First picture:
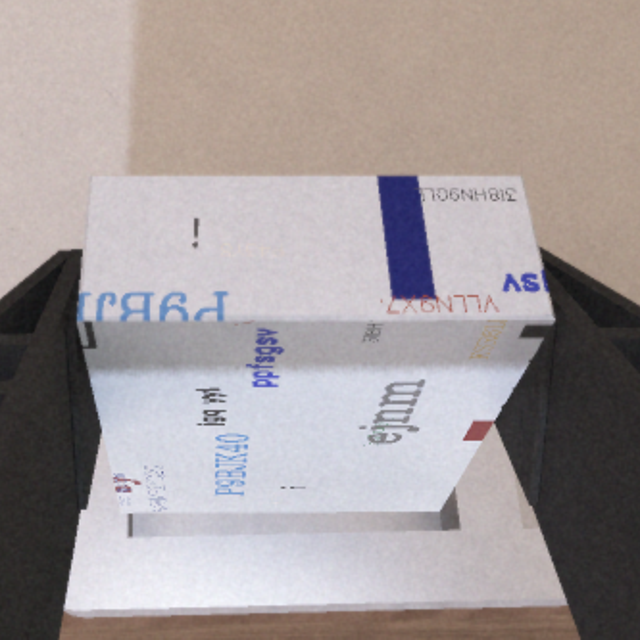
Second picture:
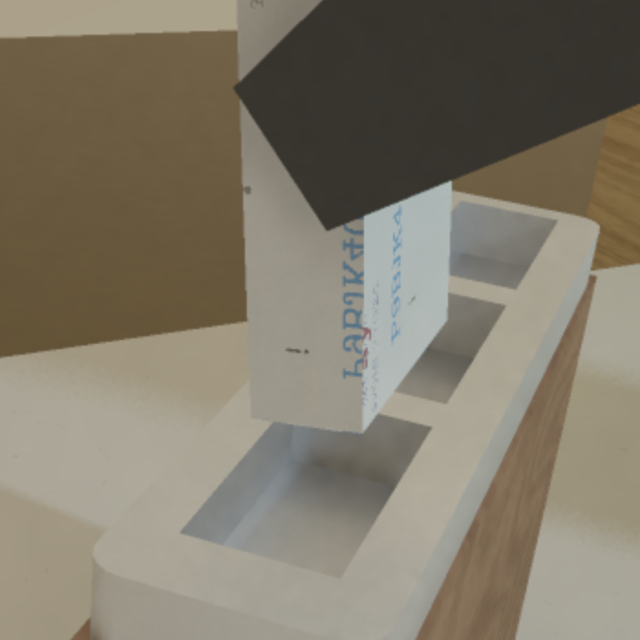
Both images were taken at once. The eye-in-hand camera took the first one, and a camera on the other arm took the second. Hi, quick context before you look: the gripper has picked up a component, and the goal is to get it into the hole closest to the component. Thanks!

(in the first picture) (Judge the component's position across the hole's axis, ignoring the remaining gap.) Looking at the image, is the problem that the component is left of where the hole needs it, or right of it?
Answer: It's left of it.
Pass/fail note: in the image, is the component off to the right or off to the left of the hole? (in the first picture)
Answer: Off to the left
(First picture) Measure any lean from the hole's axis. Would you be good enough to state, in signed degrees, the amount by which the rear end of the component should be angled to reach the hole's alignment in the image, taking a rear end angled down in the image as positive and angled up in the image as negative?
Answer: +7.2°
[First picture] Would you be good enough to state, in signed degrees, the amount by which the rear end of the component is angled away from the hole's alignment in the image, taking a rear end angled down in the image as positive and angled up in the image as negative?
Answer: -7.2°
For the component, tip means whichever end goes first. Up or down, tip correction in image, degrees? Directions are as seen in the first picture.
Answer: Up 7.2°
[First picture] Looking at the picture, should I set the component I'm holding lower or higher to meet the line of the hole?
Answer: higher
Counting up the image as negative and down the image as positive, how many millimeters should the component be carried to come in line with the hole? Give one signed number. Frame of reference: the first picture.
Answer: -4.1 mm
